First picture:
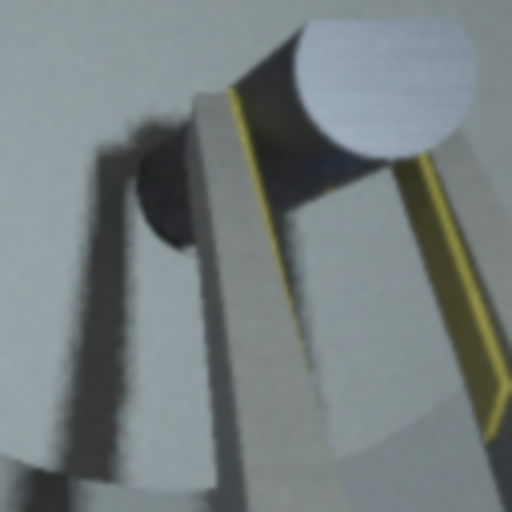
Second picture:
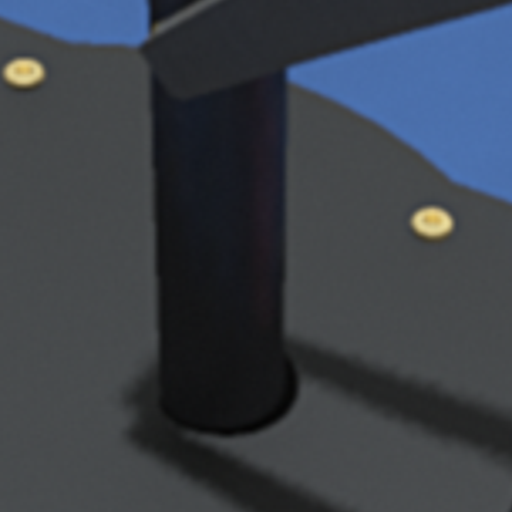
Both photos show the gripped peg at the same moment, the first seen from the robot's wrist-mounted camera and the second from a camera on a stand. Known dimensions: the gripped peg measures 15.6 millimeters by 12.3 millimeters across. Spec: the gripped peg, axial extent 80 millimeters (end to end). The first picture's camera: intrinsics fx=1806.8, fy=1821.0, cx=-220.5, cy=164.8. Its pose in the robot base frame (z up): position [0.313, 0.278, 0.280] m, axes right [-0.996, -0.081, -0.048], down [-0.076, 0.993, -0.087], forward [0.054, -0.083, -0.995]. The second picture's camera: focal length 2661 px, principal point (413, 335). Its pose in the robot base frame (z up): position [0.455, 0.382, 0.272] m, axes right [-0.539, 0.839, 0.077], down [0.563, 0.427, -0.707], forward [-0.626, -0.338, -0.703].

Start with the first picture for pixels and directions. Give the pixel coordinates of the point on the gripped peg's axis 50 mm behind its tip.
(298, 124)

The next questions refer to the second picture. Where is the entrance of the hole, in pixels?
(225, 382)

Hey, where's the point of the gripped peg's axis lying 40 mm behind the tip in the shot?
(216, 118)

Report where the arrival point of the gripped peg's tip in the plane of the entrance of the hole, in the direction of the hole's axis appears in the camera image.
(219, 385)

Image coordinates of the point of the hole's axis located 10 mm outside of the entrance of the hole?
(227, 323)

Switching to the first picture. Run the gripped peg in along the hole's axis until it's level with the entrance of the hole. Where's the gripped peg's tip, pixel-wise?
(198, 186)

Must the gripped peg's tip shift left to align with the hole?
No

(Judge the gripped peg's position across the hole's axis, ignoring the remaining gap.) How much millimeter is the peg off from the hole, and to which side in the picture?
1 mm to the left

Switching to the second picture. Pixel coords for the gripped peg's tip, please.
(219, 382)

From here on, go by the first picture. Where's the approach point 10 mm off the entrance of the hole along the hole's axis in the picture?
(220, 183)

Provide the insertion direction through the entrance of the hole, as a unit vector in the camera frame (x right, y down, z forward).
[0.05, 0.09, 1.00]

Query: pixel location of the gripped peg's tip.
(199, 186)

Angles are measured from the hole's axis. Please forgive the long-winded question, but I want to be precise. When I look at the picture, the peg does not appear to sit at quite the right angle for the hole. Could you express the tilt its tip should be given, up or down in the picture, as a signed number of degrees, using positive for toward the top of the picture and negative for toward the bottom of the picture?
+3°

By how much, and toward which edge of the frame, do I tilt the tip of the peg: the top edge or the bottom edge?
3° toward the top edge

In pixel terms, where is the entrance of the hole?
(206, 188)

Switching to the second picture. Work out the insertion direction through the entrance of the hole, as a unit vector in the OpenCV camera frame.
[-0.08, 0.71, 0.70]

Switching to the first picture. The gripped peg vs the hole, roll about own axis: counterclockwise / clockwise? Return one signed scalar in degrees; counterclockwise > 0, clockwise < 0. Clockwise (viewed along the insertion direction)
-3

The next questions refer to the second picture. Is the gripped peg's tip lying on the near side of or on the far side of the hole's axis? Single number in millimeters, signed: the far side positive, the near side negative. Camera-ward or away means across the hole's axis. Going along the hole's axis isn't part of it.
-1

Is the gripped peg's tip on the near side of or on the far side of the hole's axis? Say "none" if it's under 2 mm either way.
none
